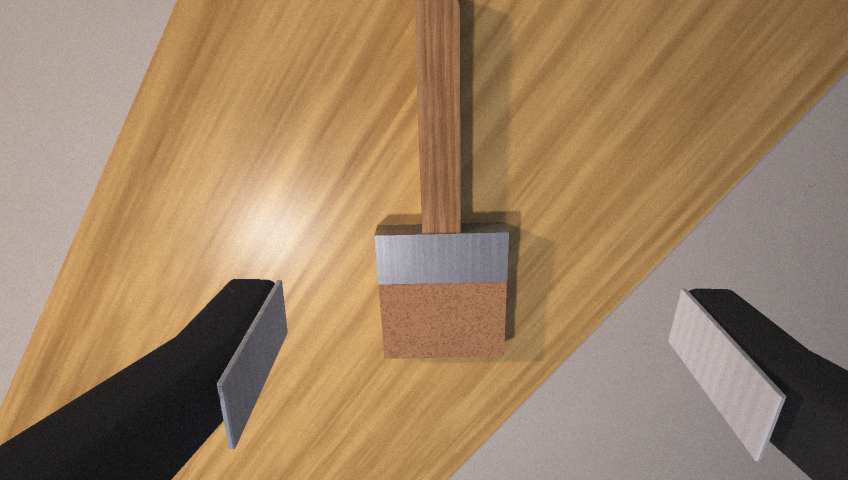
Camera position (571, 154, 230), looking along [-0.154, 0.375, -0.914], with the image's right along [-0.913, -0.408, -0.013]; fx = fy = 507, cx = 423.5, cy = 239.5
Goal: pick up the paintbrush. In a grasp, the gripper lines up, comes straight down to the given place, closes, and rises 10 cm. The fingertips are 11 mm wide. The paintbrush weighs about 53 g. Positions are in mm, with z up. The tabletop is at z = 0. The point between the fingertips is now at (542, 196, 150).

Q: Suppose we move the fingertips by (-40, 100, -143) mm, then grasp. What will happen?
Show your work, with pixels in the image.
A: Open fingertips: (370, 338) and (506, 341)
Their height above the table: 7 mm
Way in: clear.
The fingers overlap it by 5 mm from their tips.
Width at the pads: 62 mm
Once gripped, the pads press on it head-on.
Weight: about 53 g
Center of mass: (441, 240), 58 mm horizontally from the middle of where it's gripped
The pads can hold that.
Answer: It's held firmly, and lifts cleanly.

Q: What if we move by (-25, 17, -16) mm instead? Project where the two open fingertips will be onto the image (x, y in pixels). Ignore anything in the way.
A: (383, 367) and (692, 374)

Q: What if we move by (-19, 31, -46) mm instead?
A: (354, 331) and (597, 337)

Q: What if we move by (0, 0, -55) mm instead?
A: (335, 205) and (589, 211)

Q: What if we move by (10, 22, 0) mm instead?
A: (202, 373) and (565, 381)

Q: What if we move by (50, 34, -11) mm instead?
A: (29, 319) and (363, 326)

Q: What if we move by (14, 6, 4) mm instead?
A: (193, 313) and (597, 322)

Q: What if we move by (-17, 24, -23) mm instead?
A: (344, 360) and (633, 366)
